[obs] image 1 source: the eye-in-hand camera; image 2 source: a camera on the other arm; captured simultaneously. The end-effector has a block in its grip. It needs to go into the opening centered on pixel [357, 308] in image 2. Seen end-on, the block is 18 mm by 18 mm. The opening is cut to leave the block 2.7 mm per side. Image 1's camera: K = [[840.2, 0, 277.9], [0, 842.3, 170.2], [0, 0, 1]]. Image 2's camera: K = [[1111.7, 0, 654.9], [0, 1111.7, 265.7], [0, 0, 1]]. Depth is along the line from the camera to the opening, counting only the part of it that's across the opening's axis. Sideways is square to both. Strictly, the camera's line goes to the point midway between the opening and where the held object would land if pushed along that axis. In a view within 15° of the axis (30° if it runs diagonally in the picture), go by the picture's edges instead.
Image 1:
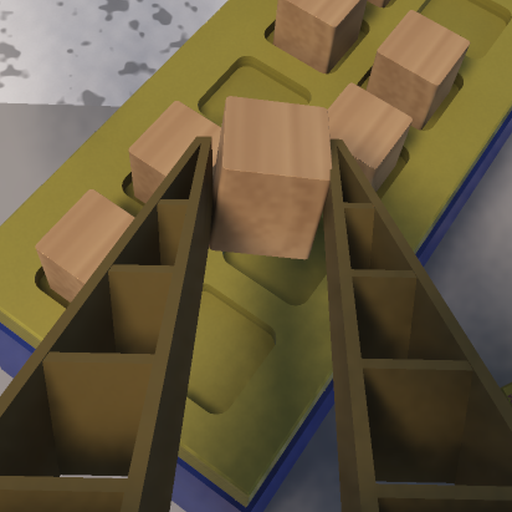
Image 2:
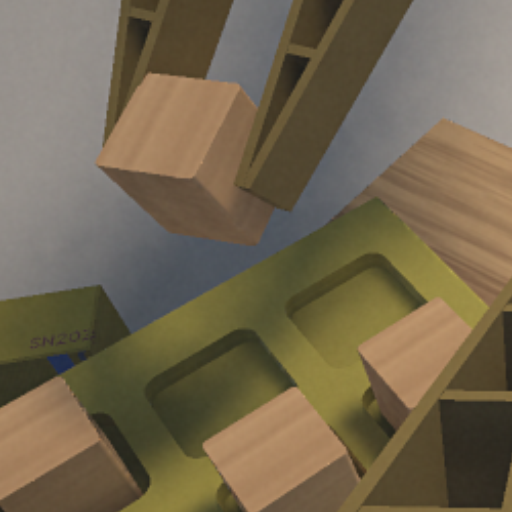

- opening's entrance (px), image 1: (208, 345)
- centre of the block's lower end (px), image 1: (259, 217)
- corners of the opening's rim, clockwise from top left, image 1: (198, 277), (282, 334), (220, 421), (132, 357)
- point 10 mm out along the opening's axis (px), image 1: (209, 329)
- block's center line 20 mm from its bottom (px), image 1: (277, 138)
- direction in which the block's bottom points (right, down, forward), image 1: [-0.16, 0.70, 0.70]
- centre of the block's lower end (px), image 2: (232, 194)
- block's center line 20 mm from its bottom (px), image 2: (169, 125)
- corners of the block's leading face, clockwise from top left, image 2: (209, 144), (298, 157), (256, 247), (164, 232)
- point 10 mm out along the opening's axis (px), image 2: (345, 276)
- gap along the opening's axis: 41 mm
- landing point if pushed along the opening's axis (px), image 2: (296, 339)
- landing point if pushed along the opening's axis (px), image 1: (248, 303)
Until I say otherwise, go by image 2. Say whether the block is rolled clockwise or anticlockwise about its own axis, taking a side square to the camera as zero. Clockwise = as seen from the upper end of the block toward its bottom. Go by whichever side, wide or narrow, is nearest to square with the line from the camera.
anticlockwise
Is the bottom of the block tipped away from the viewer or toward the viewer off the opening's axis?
away
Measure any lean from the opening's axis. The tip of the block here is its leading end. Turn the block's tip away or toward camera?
toward
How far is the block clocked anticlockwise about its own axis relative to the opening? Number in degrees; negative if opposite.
33
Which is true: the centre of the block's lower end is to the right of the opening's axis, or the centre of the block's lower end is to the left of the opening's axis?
left
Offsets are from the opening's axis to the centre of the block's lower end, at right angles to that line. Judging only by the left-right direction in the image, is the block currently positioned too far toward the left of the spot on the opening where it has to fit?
Yes
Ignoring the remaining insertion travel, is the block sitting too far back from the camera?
No.
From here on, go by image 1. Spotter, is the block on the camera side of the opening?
No
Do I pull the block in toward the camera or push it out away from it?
Pull it in toward the camera, 11 mm.
